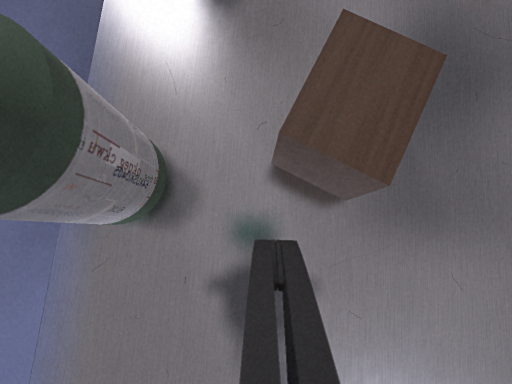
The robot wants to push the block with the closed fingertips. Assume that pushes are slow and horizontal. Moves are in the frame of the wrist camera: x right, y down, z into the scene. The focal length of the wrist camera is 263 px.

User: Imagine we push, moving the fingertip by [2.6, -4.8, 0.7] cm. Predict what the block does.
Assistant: It slides along with almost no turn.
